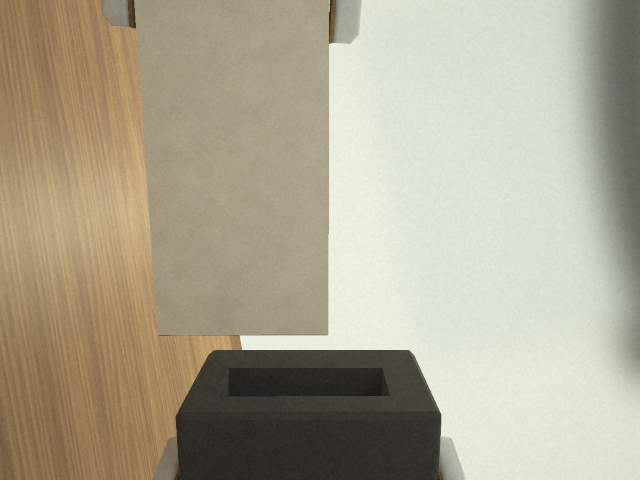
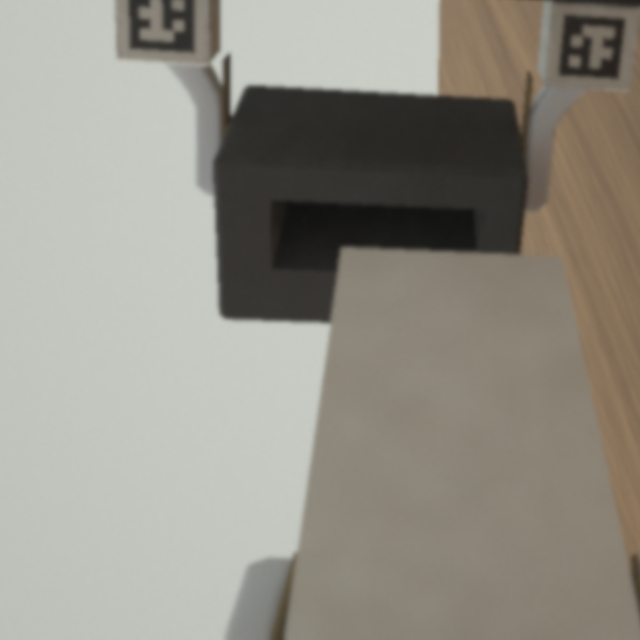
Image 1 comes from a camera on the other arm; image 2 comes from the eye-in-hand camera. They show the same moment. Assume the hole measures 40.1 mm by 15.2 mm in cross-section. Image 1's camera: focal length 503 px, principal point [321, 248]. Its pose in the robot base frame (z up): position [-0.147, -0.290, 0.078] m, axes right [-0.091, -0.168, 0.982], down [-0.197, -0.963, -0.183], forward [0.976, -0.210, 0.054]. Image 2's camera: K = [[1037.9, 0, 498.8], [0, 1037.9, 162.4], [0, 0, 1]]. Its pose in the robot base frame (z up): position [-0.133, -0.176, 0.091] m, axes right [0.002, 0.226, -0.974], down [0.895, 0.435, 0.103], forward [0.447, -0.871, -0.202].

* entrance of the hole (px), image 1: [304, 381]
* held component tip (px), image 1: [247, 325]
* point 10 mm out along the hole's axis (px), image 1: [304, 342]
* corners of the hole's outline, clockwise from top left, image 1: [228, 368], [382, 367], [390, 395], [216, 396]
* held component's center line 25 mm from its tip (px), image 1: [244, 222]
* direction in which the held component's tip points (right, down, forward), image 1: [0.00, 0.98, 0.20]
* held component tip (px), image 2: [450, 284]
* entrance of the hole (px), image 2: [377, 239]
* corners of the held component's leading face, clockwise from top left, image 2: [341, 246], [561, 255], [553, 320], [340, 312]
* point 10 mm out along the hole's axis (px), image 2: [375, 267]
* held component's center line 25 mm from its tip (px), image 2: [453, 371]
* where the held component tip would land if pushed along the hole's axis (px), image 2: [449, 242]
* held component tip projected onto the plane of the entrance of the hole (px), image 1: [249, 381]
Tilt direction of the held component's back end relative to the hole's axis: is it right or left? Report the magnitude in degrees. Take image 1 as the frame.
0 deg
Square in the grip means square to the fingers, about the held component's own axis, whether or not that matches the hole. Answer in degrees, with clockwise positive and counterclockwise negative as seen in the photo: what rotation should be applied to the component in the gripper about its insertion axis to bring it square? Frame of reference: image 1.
-4°
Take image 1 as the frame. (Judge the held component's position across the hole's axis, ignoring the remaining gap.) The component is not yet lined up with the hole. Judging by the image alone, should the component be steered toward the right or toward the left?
Toward the right
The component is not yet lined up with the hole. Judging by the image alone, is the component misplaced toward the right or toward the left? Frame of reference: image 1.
Toward the left
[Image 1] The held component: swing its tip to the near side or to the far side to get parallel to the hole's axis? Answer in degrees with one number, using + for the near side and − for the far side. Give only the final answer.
0
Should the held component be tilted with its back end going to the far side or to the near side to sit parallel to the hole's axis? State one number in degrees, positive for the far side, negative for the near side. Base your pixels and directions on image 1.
0
